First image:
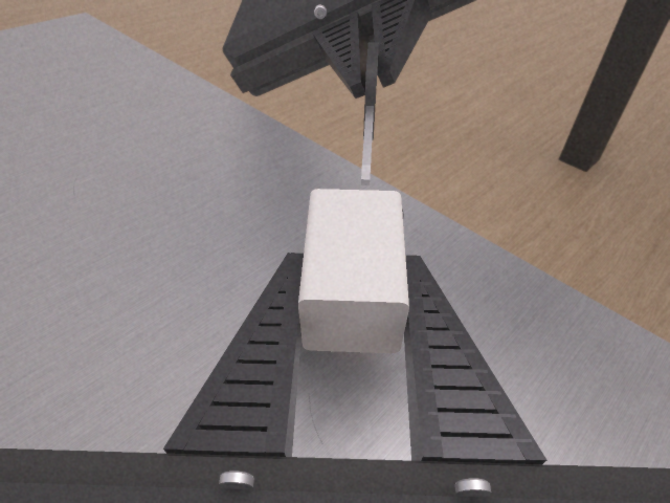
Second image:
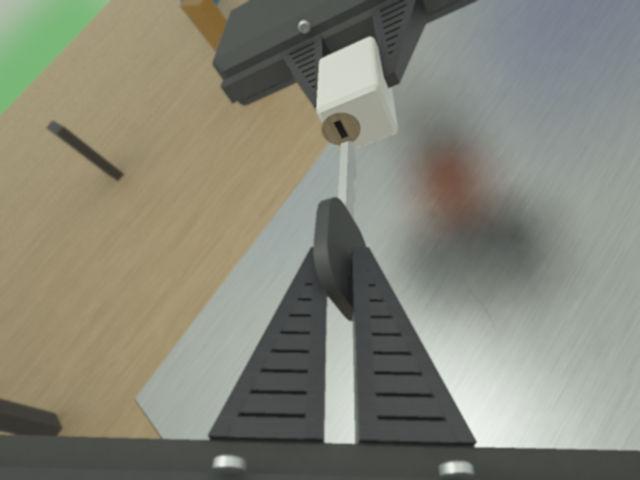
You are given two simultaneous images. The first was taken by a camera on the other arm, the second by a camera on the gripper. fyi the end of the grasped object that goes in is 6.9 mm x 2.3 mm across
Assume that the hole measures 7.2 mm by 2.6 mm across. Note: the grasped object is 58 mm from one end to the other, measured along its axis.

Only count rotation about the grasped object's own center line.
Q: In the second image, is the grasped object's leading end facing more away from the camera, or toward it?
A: Away
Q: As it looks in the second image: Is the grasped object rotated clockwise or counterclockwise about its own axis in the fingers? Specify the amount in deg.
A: 25 degrees counterclockwise
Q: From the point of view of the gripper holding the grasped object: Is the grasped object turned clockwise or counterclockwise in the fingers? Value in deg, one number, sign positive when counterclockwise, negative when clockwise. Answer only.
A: 25
